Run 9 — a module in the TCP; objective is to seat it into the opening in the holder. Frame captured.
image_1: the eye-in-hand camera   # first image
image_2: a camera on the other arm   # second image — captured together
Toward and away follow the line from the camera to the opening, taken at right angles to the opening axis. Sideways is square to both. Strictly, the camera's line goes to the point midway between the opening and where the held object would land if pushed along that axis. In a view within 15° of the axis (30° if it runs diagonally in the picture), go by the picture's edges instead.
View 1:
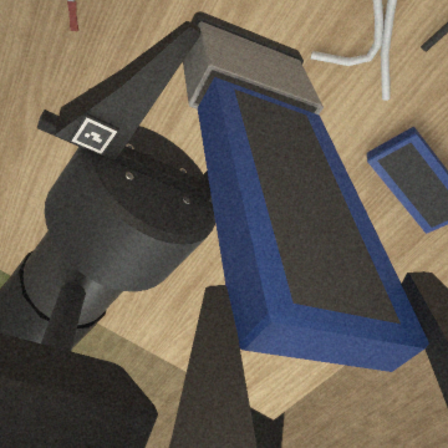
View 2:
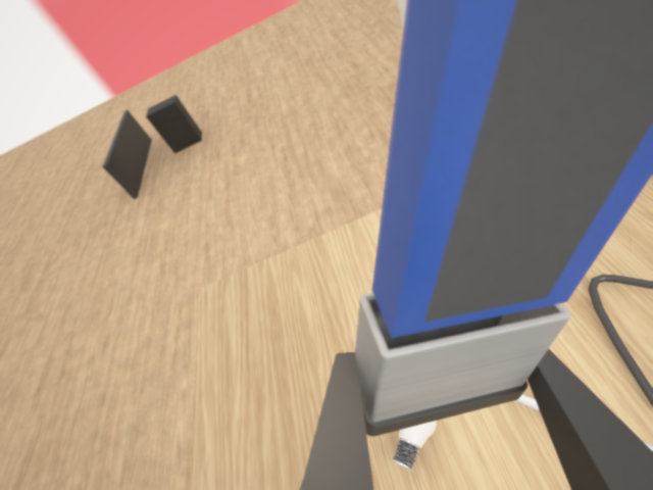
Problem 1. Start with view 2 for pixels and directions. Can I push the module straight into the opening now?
Yes. It's lined up and straight, so push it straight in.

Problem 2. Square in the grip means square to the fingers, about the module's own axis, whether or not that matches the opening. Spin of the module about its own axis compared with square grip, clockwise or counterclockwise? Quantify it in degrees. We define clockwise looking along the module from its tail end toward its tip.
25 degrees clockwise
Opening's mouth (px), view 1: (257, 106)
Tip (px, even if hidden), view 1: (259, 110)
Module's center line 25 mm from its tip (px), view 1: (272, 150)
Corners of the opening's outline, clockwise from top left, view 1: (212, 71), (318, 109), (297, 137), (194, 103)
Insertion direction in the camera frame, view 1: [-0.10, -0.65, 0.76]
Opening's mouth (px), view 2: (464, 304)
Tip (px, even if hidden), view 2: (467, 298)
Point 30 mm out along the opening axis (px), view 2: (497, 217)
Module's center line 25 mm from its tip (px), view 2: (494, 226)
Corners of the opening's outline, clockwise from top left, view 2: (368, 298), (526, 268), (562, 310), (388, 348)
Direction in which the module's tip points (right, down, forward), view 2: [0.00, 0.73, 0.69]
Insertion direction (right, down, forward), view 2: [0.00, 0.73, 0.69]
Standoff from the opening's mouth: 2.3 mm
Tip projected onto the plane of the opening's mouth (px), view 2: (464, 304)
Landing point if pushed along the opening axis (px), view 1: (258, 106)
